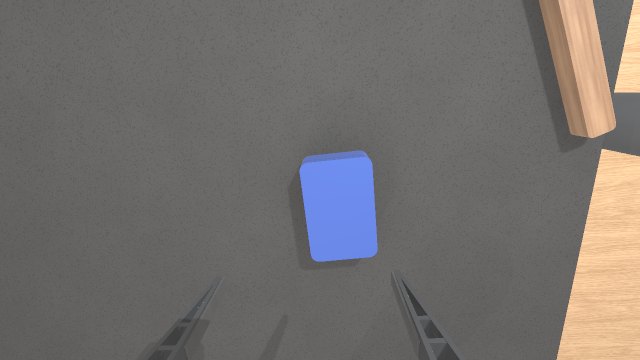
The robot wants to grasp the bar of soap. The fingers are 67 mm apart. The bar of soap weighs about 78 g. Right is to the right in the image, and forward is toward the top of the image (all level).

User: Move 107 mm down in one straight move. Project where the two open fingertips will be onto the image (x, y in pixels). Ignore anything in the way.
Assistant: [271, 194] and [359, 190]

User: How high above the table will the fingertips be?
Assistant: 16 mm

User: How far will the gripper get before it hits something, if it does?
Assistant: About 100 mm
